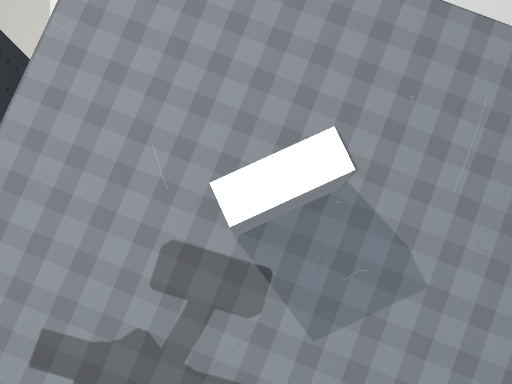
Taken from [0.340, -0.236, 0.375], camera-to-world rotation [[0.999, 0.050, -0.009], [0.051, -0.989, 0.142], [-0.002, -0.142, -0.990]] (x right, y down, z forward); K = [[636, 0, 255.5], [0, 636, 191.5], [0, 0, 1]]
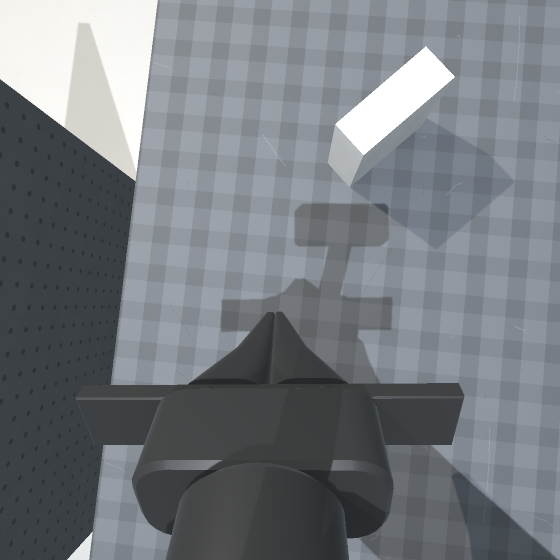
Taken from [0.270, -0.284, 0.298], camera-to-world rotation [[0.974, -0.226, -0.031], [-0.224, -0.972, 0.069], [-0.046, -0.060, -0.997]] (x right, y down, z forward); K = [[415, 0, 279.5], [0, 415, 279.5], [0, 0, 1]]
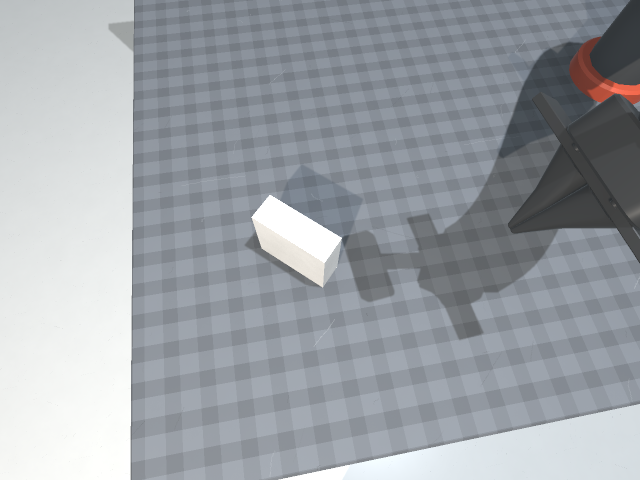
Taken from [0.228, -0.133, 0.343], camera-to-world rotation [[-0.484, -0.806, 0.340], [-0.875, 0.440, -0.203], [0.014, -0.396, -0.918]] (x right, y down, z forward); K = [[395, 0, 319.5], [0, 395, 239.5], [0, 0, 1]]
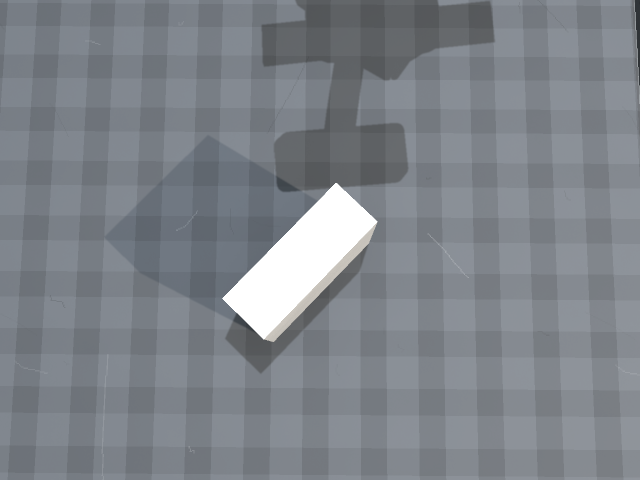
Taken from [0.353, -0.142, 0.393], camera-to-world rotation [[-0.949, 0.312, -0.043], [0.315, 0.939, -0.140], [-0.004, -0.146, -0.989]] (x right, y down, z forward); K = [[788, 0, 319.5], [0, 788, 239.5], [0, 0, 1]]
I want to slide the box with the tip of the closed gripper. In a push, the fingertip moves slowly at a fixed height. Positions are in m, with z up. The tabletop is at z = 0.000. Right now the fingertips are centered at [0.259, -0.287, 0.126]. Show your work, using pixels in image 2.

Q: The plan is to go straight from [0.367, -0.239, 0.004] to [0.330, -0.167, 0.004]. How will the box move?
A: Center of mass: [383, 125]
Path: [418, 211] to [343, 128]
Looking along the push, its line passes 0.010 m left of the center of mass.
Pushing on the left turns it clockwise.
Answer: It slides, and turns clockwise by about 55° (seen from above).
